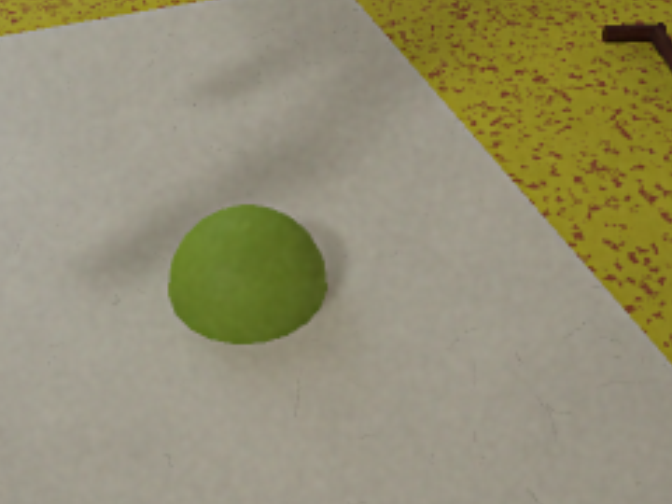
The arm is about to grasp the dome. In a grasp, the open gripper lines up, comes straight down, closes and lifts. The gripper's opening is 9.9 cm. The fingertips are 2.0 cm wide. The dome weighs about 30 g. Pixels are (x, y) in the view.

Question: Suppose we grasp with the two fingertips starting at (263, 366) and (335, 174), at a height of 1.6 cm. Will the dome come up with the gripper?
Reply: No.
